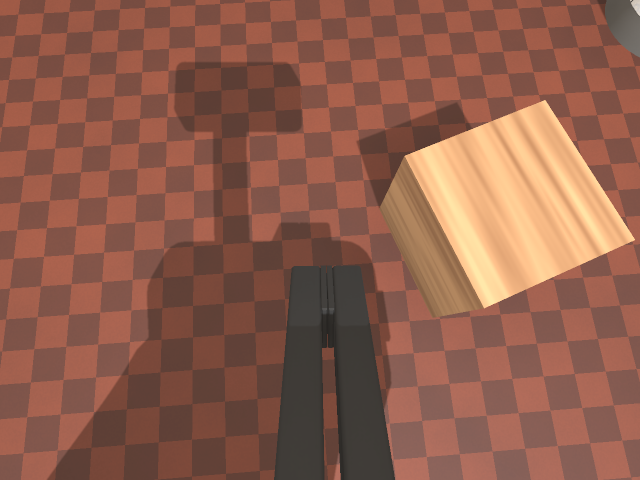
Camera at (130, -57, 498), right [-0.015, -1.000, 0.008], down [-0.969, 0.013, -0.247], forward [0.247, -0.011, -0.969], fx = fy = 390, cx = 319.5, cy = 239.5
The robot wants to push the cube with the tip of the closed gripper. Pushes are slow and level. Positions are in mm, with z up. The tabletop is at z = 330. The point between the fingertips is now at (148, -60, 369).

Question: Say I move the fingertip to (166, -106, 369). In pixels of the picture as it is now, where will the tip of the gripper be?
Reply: (457, 228)

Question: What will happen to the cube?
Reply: It slides along with almost no turn.

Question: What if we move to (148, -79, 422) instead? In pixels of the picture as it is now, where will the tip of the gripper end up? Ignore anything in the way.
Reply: (426, 245)

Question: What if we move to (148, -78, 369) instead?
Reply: (380, 283)
